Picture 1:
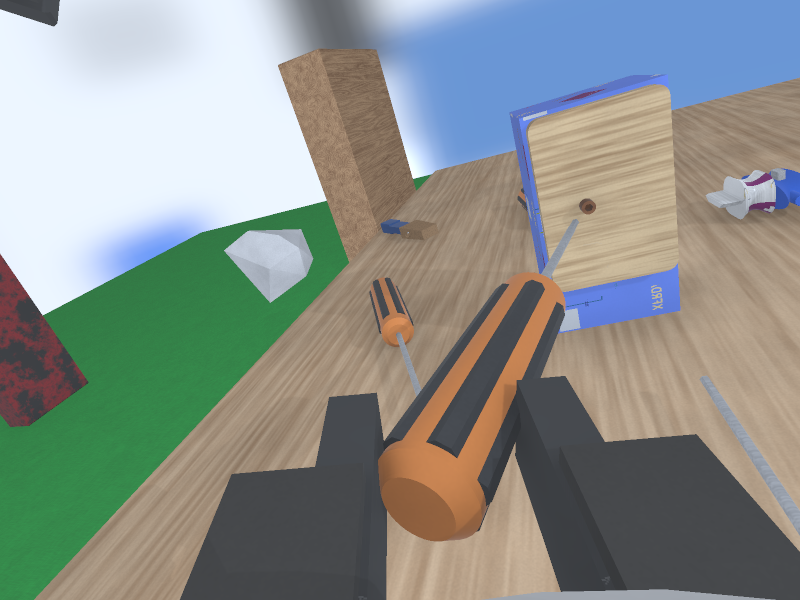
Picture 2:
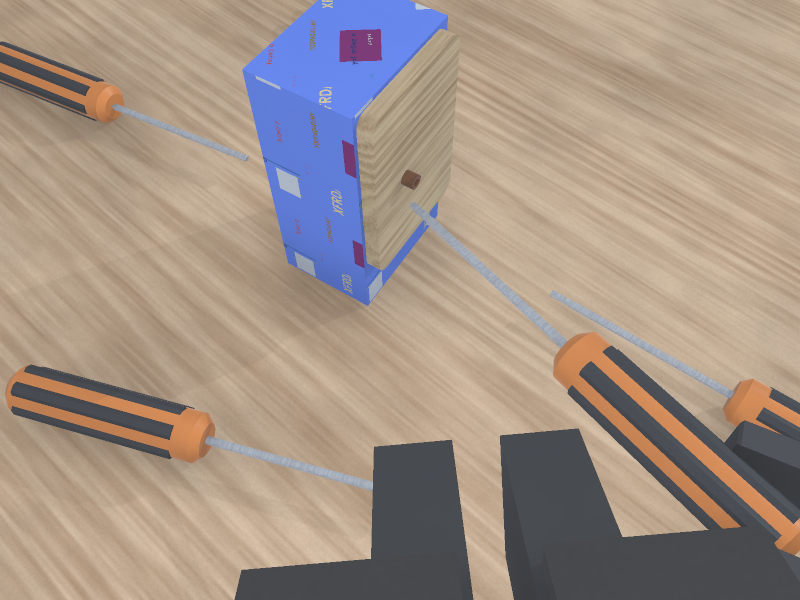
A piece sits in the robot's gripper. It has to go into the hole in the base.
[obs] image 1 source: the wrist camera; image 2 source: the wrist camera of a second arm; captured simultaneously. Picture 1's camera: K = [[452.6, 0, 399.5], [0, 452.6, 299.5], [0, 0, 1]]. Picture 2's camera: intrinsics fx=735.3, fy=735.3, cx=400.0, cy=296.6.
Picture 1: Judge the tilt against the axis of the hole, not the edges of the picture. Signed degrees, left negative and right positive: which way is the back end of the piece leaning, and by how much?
-21°
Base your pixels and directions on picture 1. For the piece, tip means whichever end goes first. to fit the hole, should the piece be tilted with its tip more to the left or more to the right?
left
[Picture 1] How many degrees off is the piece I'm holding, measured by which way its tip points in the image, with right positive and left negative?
21°
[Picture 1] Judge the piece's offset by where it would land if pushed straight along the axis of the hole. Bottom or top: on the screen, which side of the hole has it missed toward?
bottom
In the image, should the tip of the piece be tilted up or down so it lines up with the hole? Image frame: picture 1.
down
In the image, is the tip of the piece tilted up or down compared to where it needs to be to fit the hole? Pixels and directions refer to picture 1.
up
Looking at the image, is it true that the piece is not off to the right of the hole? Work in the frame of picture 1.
Yes
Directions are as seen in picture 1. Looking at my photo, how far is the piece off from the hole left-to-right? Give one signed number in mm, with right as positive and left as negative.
-5.1 mm
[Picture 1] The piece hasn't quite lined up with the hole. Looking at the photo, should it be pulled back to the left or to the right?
It should be pulled back to the right.
